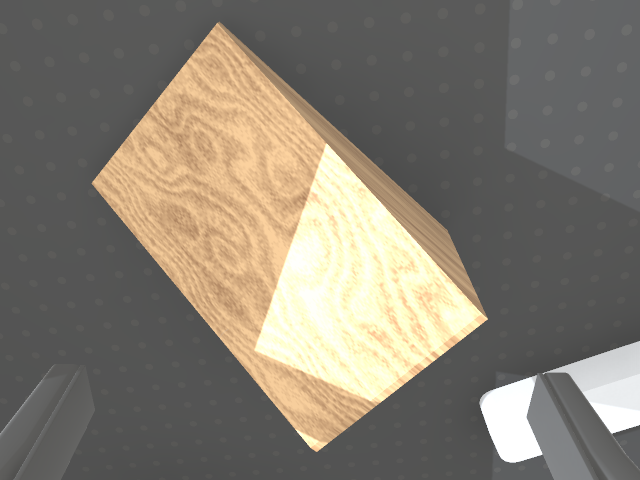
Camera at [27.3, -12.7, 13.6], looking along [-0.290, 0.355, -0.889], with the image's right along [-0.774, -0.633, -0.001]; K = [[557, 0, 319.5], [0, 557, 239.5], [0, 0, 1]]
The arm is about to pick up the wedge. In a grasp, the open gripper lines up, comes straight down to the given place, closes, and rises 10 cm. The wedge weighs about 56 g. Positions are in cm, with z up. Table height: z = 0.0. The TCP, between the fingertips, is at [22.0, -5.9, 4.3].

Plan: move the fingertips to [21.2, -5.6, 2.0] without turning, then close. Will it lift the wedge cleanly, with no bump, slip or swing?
No.

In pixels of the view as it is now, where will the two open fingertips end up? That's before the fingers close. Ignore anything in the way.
[142, 348] and [513, 355]

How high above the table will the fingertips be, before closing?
2.0 cm
